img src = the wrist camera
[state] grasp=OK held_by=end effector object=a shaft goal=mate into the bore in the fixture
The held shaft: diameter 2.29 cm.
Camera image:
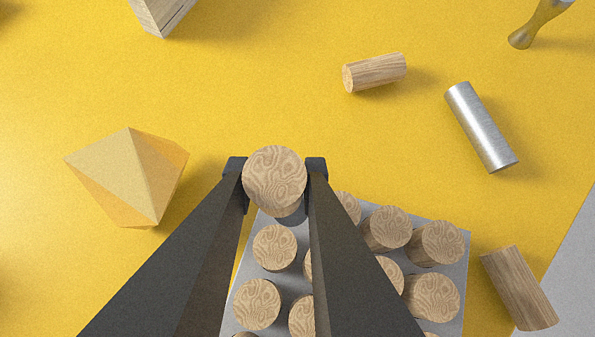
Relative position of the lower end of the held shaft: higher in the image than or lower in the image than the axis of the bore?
lower

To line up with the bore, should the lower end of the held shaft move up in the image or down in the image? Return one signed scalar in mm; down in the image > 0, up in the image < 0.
-4

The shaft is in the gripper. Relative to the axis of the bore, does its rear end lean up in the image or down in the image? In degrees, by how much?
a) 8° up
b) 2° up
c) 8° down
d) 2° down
c

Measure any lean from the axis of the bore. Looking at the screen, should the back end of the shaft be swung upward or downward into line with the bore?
upward

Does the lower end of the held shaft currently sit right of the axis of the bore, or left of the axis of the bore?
left

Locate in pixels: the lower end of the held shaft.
(278, 194)

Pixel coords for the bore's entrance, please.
(290, 207)

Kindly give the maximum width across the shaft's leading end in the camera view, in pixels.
47 px

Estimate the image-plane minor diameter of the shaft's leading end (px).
46 px

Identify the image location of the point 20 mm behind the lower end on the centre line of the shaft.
(277, 187)

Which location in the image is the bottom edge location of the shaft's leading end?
(278, 217)

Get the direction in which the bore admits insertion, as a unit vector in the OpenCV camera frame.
[-0.03, 0.37, 0.93]

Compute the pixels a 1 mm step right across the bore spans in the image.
1.6

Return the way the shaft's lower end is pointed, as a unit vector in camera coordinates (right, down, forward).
[-0.03, 0.23, 0.97]

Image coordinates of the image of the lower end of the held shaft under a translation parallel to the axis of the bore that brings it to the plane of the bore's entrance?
(281, 213)

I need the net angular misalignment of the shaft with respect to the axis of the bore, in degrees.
8°

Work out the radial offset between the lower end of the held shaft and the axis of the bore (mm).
7 mm
